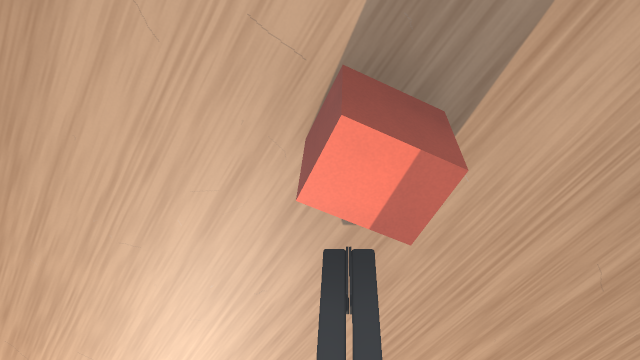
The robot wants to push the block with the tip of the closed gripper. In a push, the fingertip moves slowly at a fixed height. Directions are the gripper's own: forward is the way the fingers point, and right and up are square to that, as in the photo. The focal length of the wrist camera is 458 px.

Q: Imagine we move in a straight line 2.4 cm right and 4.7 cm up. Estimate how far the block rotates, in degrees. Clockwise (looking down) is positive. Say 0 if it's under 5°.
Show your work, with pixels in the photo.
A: The push goes from (348, 256) to (428, 142).
In the photo, it goes mostly up.
The center of mass is at (375, 152). Projected to the push's height, it's at (374, 138).
The push's line passes right of the center of mass.
Pushing up, right of the center of mass, turns it counterclockwise.
Answer: -51

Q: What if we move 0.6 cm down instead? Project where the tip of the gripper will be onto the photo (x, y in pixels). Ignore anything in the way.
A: (348, 267)

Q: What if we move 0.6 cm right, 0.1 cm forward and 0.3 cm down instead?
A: (365, 262)
